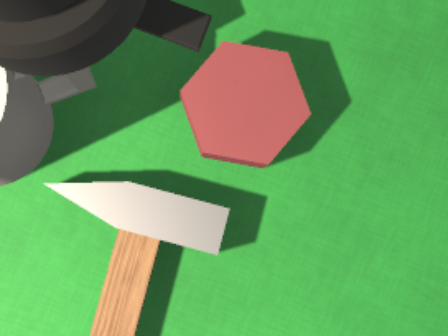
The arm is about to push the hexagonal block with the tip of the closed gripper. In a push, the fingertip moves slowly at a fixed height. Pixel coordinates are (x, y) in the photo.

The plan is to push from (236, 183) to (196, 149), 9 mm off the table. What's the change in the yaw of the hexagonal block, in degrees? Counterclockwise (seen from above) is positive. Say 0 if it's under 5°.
-13
